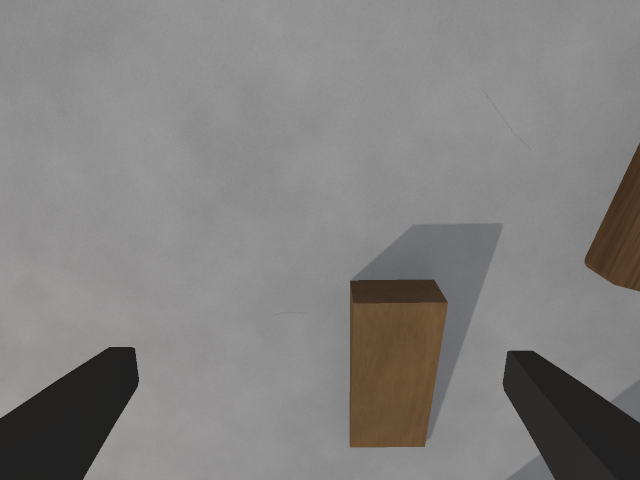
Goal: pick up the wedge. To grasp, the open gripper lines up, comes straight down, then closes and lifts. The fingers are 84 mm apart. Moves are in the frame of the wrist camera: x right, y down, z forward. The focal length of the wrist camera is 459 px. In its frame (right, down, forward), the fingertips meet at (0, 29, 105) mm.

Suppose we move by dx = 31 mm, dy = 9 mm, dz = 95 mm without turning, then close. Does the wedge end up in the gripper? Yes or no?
Yes

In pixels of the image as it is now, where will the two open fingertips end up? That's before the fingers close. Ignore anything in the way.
(295, 326) and (489, 328)

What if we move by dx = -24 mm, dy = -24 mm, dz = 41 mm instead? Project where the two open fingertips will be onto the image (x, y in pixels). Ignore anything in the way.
(110, 253) and (375, 255)

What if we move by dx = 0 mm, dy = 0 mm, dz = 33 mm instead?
(180, 334) and (460, 337)

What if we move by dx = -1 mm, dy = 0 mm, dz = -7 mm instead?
(120, 373) and (513, 376)

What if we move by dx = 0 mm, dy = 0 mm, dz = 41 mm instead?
(188, 329) and (452, 331)
